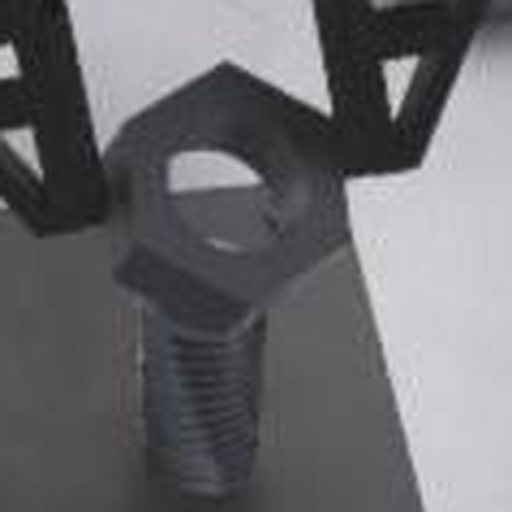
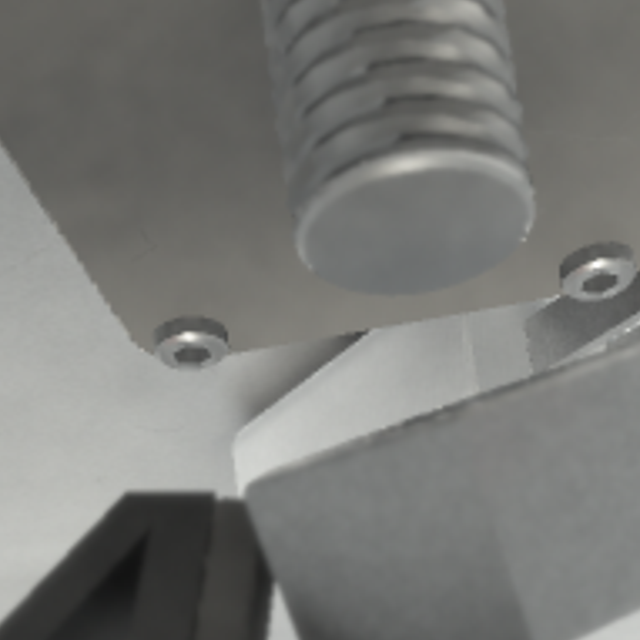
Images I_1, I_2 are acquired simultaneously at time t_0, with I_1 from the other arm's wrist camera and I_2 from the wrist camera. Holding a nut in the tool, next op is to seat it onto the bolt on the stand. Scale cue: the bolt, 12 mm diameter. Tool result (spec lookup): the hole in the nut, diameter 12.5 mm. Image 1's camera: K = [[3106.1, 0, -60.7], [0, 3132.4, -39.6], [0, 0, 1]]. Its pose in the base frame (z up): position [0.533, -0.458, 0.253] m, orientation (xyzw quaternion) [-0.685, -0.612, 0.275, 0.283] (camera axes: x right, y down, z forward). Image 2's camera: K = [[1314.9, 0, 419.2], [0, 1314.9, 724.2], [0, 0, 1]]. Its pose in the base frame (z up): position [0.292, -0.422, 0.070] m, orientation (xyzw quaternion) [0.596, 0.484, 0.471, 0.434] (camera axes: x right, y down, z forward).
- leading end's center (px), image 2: (447, 409)
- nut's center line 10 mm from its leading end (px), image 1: (238, 181)
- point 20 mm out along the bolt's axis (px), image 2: (479, 638)
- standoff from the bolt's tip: 8.9 mm
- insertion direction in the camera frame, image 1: [0.03, 0.72, 0.69]
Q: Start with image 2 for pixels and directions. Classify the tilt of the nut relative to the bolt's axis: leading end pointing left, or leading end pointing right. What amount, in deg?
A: 10 deg left
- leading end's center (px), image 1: (208, 217)
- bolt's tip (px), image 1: (203, 284)
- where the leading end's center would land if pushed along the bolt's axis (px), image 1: (205, 283)
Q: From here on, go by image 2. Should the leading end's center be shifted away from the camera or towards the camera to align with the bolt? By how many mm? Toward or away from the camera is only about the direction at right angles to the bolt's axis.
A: 0.1 mm away
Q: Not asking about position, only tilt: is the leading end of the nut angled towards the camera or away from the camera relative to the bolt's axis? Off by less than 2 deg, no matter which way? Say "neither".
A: towards
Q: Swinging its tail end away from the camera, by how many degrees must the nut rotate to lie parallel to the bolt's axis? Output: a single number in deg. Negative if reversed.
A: -25
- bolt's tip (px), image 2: (416, 236)
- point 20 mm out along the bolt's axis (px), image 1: (210, 132)
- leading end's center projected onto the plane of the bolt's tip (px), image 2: (420, 235)
